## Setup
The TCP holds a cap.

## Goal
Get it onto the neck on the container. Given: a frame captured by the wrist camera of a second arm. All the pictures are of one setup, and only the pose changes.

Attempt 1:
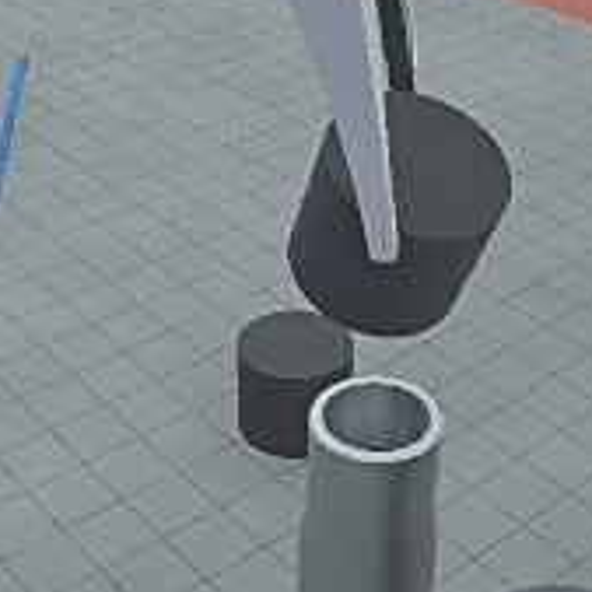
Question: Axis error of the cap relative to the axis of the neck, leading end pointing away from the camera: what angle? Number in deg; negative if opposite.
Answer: 19.7
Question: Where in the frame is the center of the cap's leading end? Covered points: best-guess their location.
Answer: (374, 264)
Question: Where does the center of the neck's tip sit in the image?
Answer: (376, 416)

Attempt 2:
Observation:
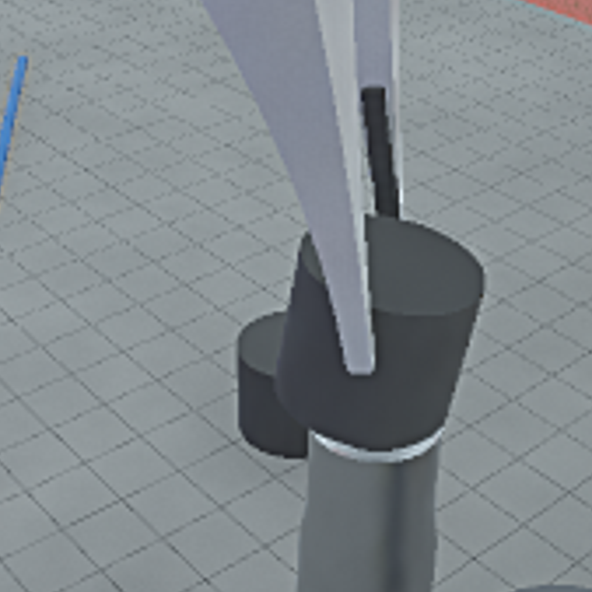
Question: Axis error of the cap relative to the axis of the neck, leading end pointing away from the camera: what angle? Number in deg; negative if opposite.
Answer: -1.7
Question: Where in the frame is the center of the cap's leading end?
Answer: (361, 393)
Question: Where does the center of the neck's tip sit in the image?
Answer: (376, 416)

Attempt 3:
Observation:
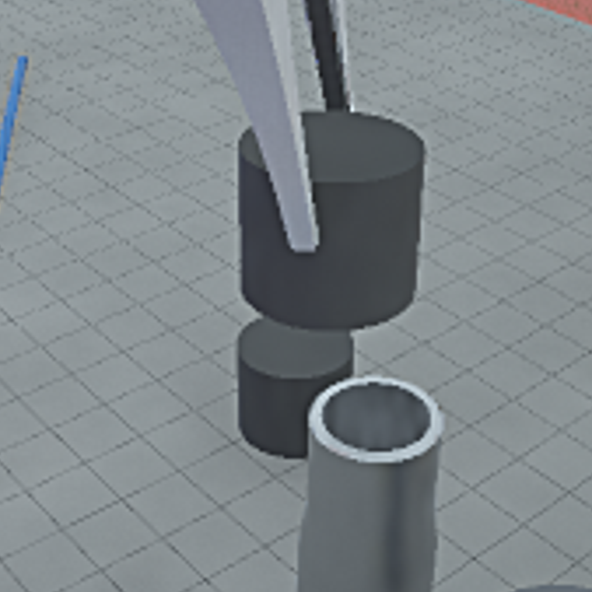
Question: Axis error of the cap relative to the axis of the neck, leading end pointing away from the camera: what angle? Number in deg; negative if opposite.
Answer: -3.3
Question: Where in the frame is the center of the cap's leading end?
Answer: (327, 286)
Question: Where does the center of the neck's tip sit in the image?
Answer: (376, 416)

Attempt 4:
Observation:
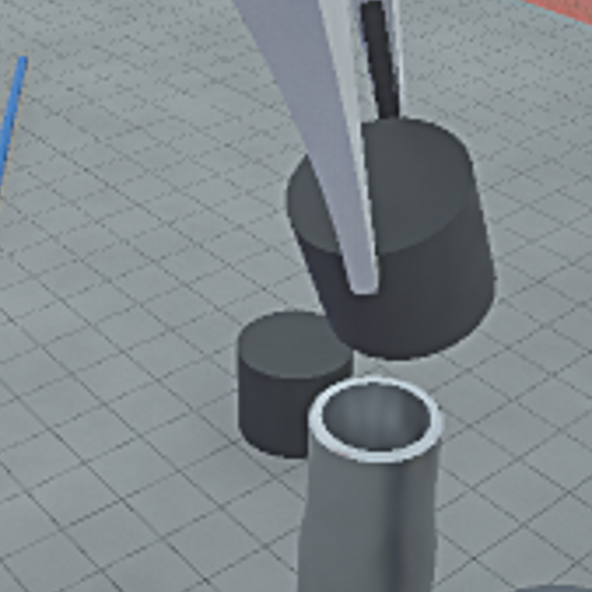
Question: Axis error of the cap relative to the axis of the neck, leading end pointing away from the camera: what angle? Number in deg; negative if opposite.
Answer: 17.1
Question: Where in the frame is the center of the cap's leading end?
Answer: (409, 291)
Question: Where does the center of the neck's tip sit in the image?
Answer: (376, 416)

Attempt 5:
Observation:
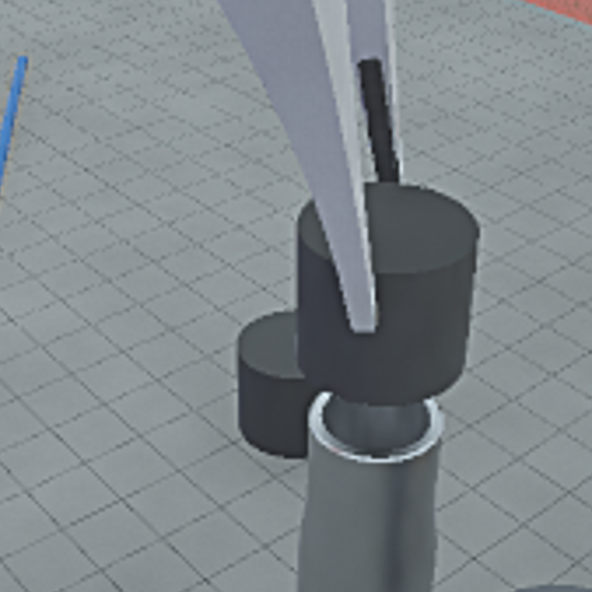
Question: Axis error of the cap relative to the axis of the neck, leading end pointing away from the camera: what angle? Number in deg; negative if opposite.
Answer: -0.2
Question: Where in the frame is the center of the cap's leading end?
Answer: (380, 354)
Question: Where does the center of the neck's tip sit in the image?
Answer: (376, 416)

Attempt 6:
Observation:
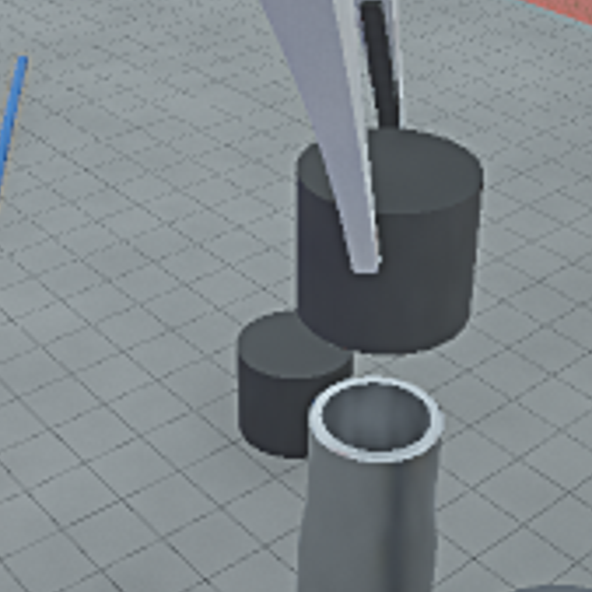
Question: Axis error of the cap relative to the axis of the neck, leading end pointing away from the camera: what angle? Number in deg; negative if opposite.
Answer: 0.0
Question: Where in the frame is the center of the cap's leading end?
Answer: (383, 304)
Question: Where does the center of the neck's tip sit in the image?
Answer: (376, 416)

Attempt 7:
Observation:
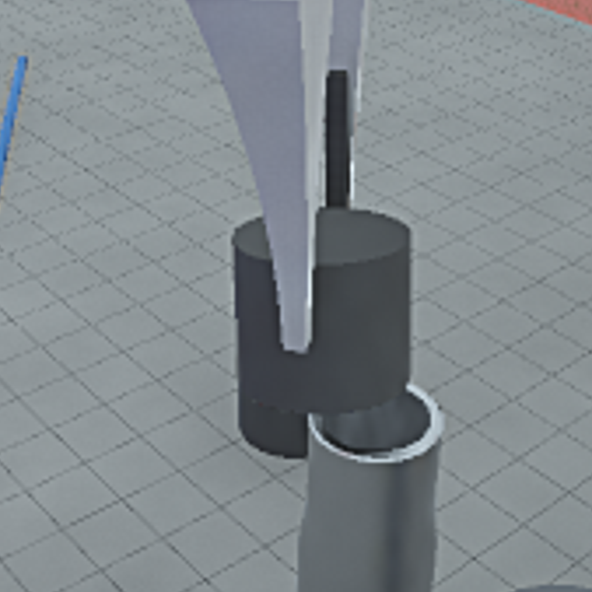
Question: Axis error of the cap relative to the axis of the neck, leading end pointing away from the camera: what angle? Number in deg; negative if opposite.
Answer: -11.7
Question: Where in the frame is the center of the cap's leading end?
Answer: (324, 376)
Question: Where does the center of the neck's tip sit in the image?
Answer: (376, 416)
